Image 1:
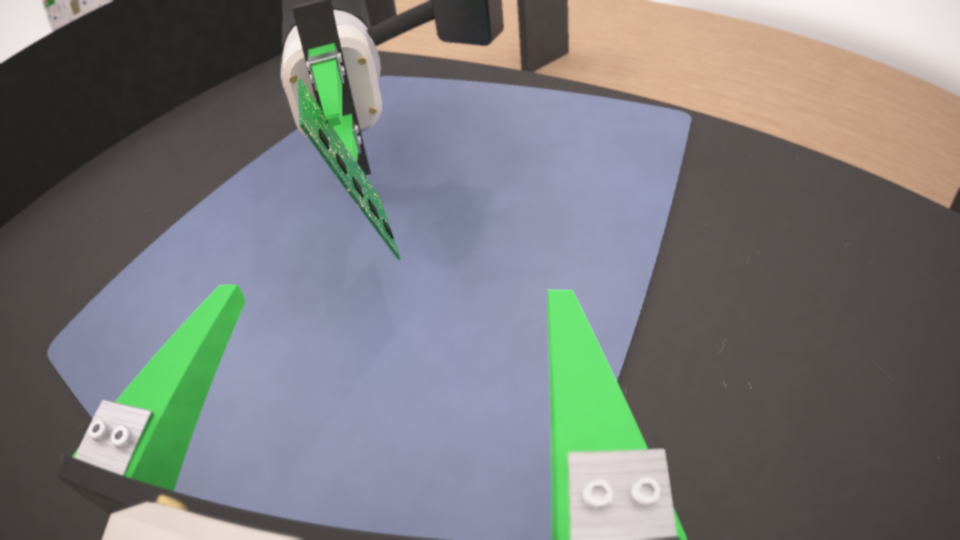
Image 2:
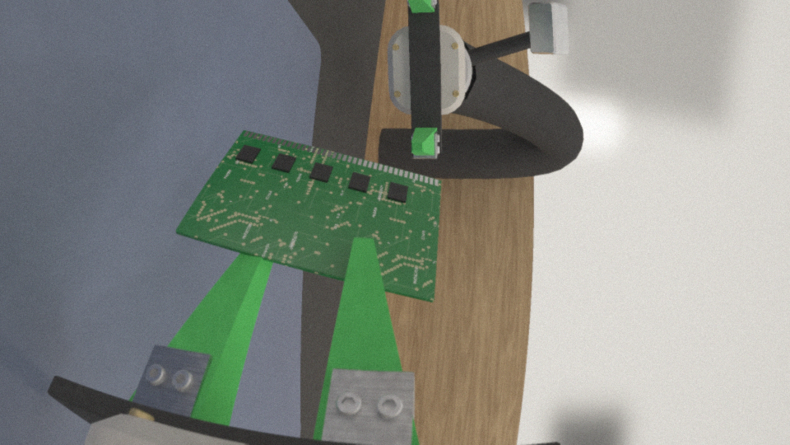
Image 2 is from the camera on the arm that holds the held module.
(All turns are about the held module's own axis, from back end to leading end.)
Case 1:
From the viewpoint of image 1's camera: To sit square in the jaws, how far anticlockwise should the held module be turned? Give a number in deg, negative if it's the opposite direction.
-17

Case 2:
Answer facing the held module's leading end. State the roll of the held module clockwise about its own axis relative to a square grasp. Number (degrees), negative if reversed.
-17
